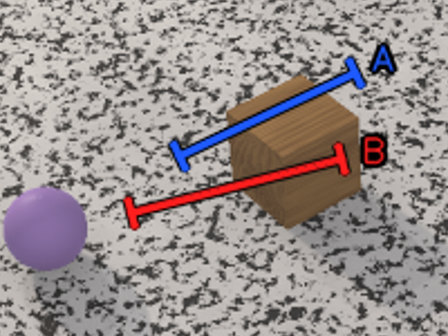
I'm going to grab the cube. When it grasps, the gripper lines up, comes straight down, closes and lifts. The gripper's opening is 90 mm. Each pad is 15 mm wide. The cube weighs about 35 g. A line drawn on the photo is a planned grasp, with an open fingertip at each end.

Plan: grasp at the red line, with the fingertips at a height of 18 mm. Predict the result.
A finger hits the cube on the way in.
